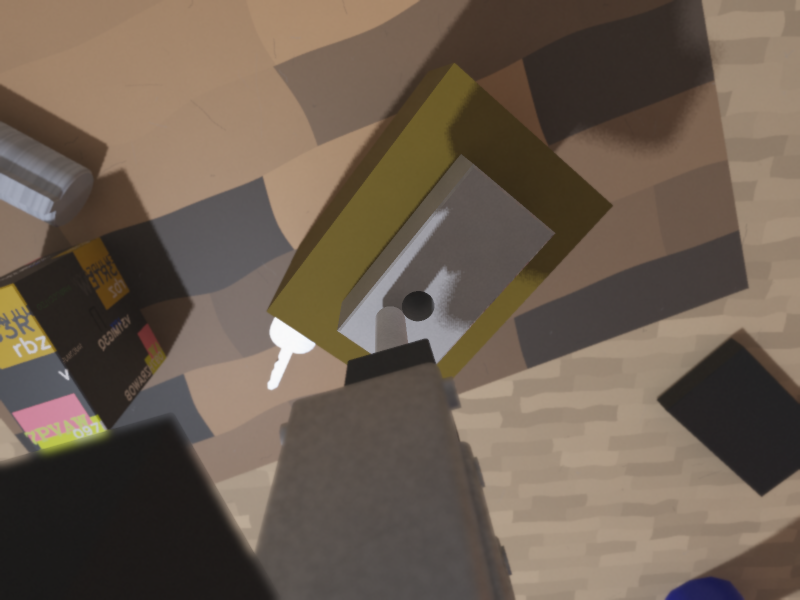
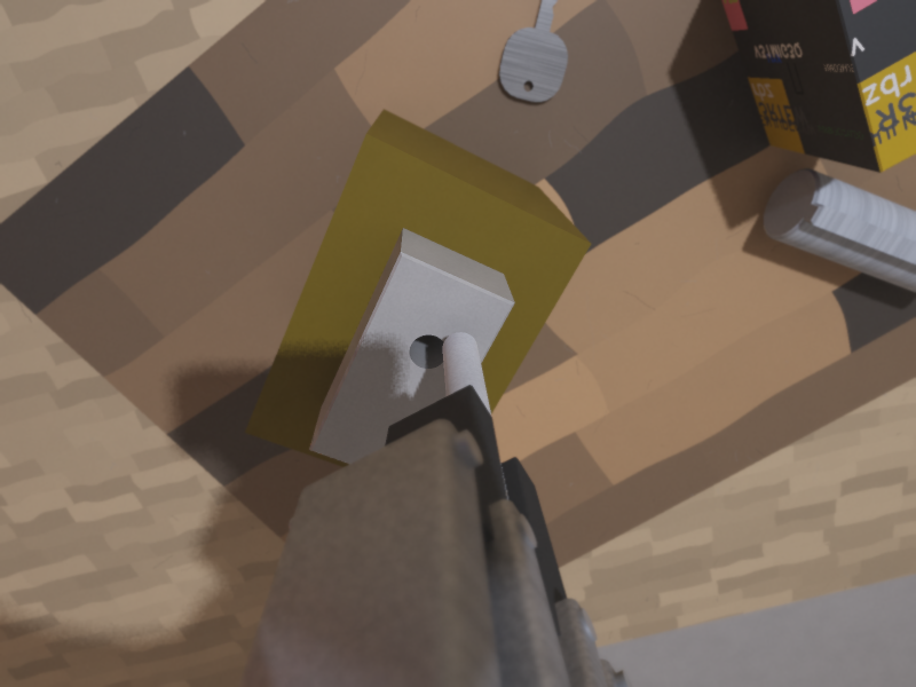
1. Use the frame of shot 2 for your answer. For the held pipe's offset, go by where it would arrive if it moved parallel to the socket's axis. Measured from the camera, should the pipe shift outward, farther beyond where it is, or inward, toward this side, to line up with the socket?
Outward
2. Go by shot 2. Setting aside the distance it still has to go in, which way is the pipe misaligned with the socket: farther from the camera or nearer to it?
Nearer
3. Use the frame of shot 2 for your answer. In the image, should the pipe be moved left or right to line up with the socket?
Left
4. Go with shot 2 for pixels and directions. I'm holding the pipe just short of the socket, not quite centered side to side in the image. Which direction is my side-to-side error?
Rightward.
